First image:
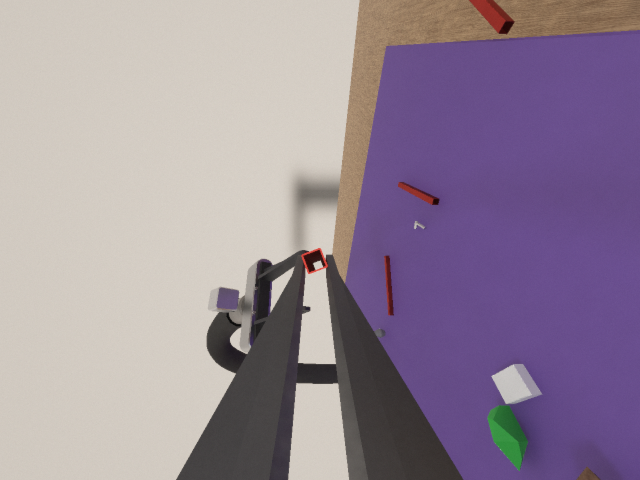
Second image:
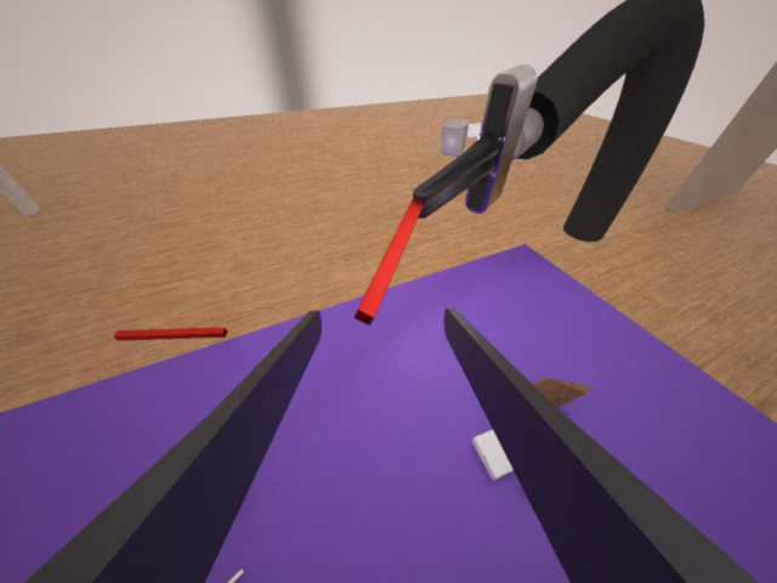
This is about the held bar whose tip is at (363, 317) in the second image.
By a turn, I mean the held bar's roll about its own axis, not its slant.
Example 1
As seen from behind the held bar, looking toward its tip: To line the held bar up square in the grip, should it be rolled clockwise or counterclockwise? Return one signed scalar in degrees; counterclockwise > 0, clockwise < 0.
-20
